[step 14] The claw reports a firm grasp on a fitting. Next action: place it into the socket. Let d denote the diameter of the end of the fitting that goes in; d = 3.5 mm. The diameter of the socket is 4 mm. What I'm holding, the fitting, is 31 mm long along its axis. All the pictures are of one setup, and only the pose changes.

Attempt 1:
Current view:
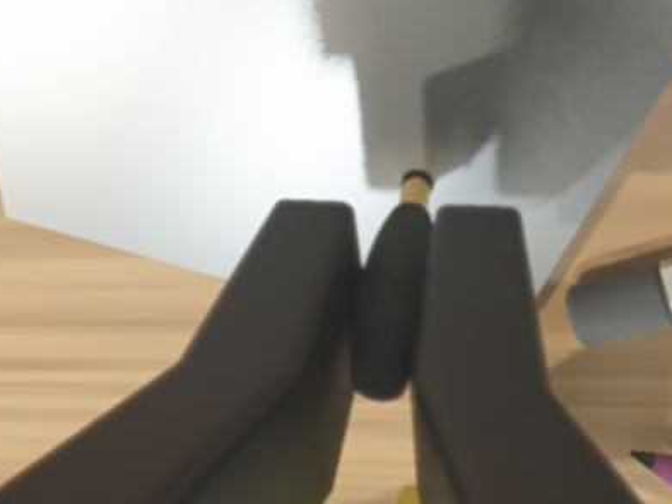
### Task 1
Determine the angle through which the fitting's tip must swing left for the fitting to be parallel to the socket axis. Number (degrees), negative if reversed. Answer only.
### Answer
0

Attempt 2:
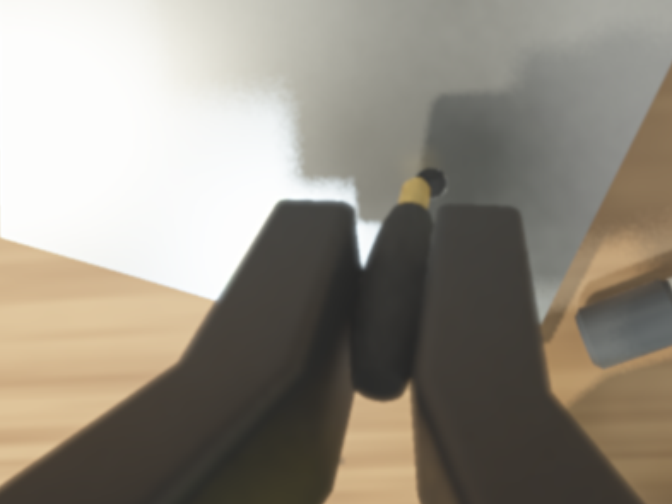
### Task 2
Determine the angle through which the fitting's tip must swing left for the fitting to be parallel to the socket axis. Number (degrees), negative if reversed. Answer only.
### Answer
+2

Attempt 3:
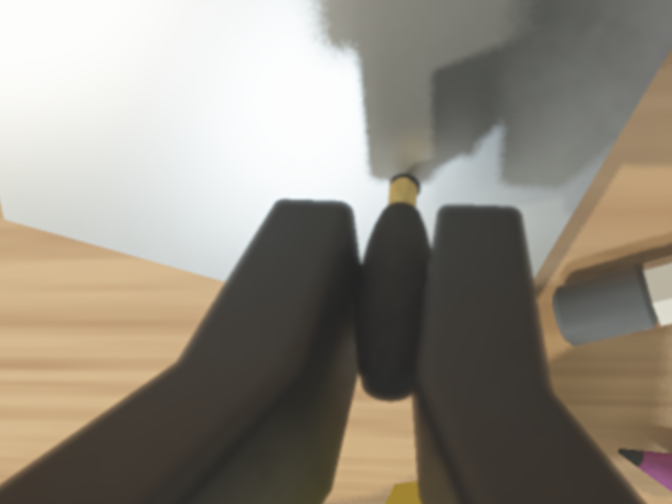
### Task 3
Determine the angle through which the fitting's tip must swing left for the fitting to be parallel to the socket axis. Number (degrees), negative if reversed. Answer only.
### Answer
-5

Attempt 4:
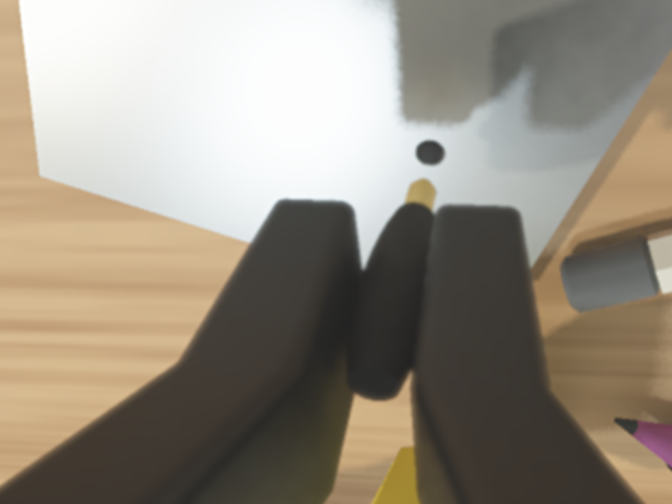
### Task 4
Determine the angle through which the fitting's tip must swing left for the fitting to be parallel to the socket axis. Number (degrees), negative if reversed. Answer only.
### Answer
+2

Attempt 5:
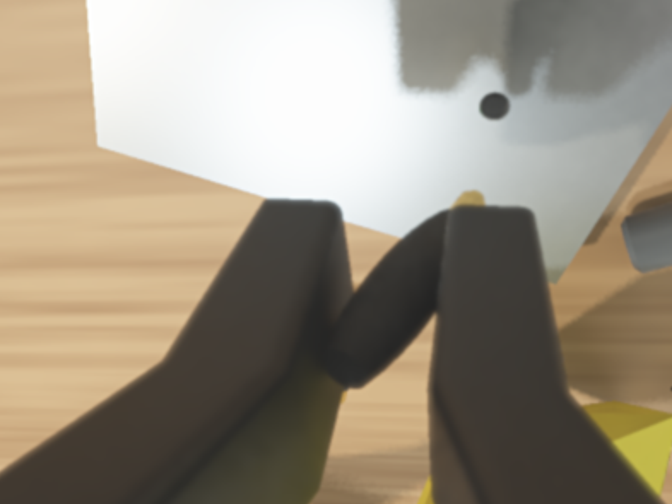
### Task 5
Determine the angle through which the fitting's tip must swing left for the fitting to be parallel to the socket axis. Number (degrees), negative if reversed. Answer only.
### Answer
+20

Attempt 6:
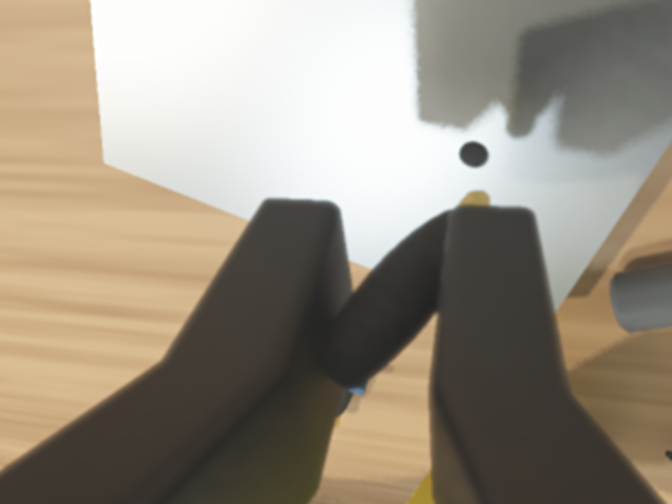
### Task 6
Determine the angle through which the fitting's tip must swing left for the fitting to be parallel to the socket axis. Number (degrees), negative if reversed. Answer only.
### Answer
+14

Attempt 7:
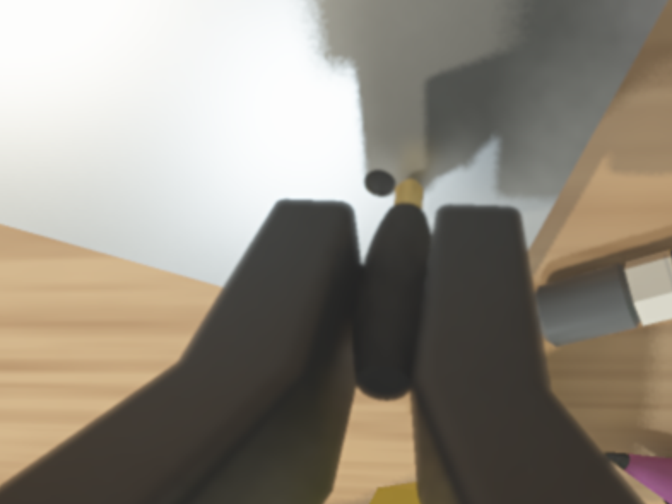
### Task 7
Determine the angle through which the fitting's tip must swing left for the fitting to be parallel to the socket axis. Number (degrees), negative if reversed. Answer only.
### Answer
-2

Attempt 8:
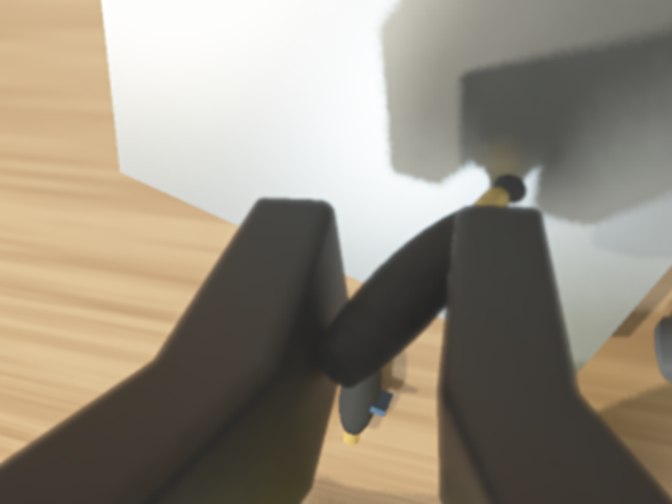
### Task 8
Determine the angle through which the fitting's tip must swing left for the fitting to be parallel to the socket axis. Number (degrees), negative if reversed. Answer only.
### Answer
+15
